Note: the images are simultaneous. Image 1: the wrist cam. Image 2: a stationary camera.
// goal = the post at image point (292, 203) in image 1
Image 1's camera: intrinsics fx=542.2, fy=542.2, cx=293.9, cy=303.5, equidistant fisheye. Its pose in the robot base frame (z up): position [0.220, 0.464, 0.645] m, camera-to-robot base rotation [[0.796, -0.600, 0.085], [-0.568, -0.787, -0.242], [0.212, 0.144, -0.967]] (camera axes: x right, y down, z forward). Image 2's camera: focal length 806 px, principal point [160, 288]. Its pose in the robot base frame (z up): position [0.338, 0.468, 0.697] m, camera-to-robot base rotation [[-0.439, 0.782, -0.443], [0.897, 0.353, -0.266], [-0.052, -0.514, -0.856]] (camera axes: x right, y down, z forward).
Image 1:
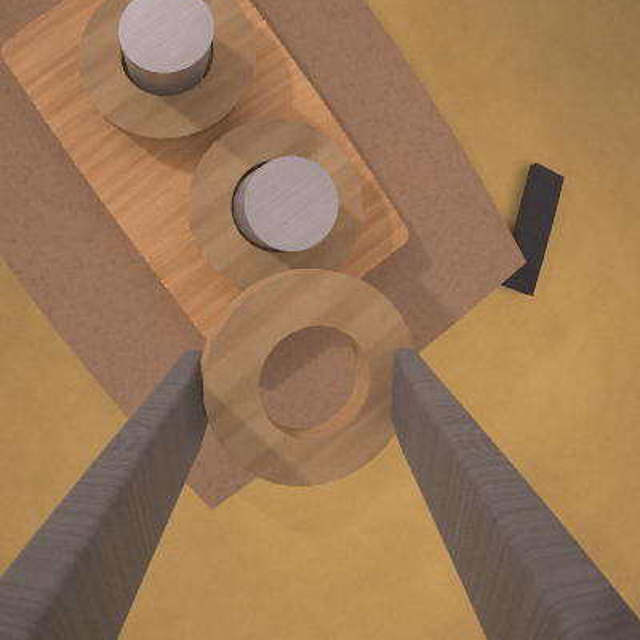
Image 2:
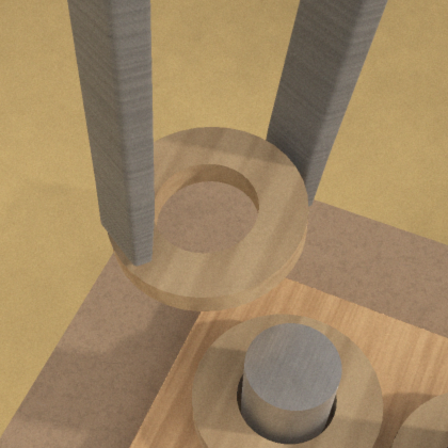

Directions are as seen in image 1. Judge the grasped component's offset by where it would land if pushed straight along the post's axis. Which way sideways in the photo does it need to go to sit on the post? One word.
left

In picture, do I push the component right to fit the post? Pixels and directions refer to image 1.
No

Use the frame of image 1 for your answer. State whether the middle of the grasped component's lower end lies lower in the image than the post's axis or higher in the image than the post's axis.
lower

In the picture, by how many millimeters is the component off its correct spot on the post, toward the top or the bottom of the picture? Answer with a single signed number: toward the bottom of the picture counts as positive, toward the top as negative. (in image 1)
+42.3 mm

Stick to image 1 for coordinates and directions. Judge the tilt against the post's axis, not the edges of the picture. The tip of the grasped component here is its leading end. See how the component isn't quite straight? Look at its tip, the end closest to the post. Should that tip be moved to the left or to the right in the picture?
Right

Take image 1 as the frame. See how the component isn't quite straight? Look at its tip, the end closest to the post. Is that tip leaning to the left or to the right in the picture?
Left

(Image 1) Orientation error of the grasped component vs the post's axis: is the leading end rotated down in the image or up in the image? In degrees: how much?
1 deg down
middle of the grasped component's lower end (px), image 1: [305, 375]
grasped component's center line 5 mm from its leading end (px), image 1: [312, 380]
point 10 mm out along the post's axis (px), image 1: [300, 202]
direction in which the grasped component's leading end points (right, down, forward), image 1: [-0.29, -0.12, 0.95]
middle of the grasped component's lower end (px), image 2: [207, 223]
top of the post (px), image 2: [293, 365]
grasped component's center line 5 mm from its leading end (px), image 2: [206, 213]
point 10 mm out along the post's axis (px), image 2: [296, 348]
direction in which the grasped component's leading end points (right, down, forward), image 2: [0.11, 0.46, 0.88]
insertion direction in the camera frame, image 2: [0.05, 0.51, 0.86]
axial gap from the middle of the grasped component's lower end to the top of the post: 12.0 mm
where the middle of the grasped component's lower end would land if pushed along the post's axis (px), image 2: [207, 248]
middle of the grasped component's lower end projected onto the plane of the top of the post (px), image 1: [295, 363]

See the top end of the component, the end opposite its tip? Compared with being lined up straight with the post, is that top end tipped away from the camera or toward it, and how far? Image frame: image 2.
Toward the camera, 4 degrees.
